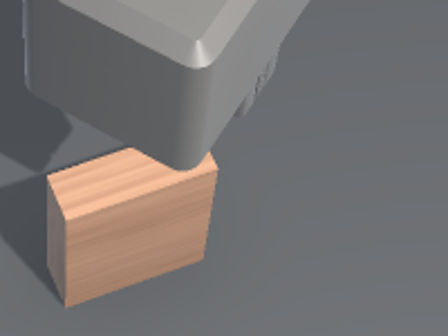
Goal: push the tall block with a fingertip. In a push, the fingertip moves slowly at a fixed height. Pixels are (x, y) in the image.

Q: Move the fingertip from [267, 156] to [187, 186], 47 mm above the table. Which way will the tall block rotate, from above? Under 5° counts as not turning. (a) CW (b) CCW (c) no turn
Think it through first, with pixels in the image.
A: In the image, it goes mostly left.
The center of mass is at [128, 219]. Projected to the push's height, it's at [129, 209].
The push's line passes through the center of mass.
Pushing left, through the center of mass, slides it with almost no turn.
Answer: c
